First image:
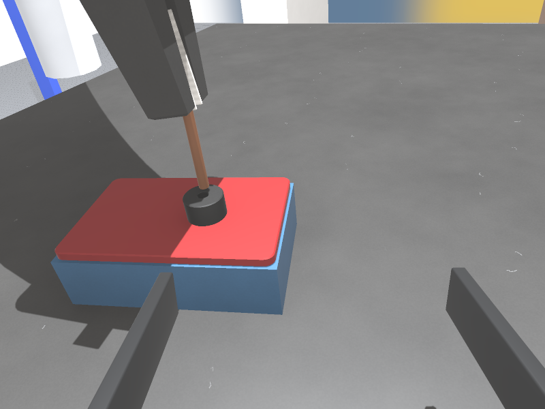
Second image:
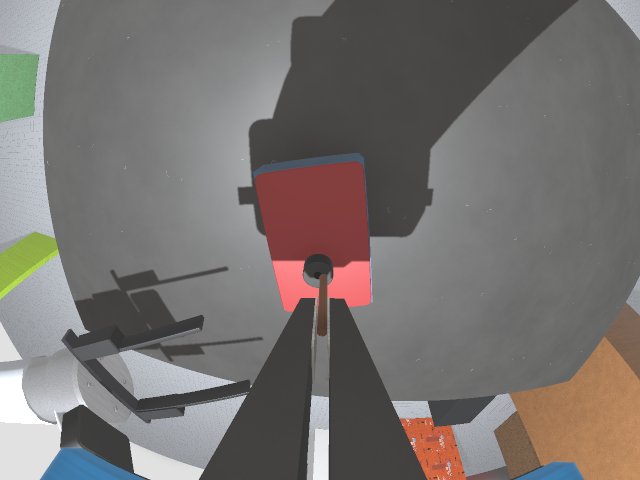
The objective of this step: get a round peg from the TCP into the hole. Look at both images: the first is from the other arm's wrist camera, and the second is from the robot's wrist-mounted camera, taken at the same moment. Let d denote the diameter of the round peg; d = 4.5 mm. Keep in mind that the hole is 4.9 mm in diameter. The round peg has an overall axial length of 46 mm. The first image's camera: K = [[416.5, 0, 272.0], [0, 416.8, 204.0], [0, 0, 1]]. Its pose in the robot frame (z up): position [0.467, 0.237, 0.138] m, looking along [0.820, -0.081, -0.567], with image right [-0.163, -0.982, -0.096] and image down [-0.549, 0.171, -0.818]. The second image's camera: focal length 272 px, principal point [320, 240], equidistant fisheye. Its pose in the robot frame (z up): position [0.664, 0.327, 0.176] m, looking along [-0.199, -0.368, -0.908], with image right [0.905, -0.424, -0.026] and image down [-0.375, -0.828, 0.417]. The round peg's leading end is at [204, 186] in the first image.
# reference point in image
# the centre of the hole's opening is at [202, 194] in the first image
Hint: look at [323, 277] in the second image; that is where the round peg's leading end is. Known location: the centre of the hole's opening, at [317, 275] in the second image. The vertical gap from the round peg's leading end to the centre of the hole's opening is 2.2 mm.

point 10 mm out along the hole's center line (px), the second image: [317, 285]
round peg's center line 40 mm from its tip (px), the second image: [322, 323]
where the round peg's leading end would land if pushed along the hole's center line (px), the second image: [323, 275]
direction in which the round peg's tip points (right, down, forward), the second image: [0.03, -0.42, 0.91]
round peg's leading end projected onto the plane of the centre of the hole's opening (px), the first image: [205, 190]
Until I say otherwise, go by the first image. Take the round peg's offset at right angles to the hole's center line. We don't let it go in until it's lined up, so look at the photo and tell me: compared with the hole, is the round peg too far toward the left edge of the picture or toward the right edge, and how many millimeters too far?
Toward the right edge, 1.3 mm
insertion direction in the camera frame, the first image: [0.10, 0.82, 0.57]
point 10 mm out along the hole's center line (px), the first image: [198, 175]
